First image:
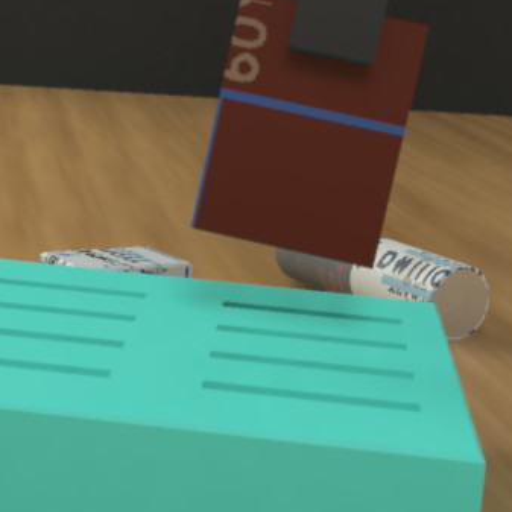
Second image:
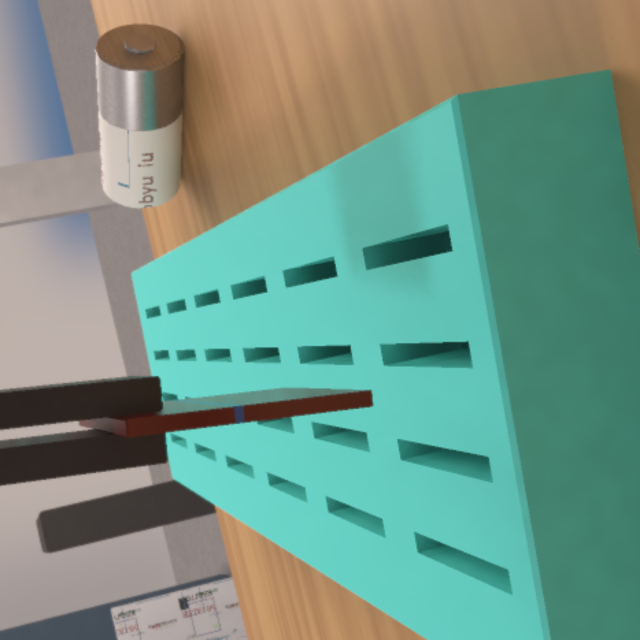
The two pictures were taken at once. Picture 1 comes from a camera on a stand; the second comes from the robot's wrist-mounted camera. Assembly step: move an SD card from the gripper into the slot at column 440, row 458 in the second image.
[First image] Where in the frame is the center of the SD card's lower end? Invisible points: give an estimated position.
[281, 247]

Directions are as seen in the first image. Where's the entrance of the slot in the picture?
[311, 364]

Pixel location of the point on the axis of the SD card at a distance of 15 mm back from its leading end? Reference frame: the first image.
[306, 135]

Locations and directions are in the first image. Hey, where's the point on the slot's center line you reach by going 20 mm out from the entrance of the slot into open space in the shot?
[326, 206]

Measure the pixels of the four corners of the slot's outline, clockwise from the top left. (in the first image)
[210, 350], [413, 372], [414, 379], [209, 357]

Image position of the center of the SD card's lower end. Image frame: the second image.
[326, 396]

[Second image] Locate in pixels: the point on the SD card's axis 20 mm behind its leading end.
[189, 412]

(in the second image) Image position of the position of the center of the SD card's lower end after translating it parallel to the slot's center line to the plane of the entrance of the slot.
[408, 377]

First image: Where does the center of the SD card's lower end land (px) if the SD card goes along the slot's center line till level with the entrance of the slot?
[272, 339]

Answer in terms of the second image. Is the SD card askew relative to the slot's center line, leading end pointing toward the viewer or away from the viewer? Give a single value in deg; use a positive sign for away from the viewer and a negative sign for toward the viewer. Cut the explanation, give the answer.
8

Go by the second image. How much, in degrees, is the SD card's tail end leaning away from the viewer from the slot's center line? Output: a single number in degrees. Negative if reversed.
-8

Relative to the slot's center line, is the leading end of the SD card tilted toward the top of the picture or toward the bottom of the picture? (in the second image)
down

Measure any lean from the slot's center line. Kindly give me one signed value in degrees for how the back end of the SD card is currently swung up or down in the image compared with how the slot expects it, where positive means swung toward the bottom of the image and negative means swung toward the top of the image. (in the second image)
-5°

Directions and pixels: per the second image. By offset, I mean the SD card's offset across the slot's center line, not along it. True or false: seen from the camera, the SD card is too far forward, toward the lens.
False

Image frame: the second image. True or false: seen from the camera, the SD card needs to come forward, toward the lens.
True

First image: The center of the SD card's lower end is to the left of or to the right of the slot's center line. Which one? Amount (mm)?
5 mm left
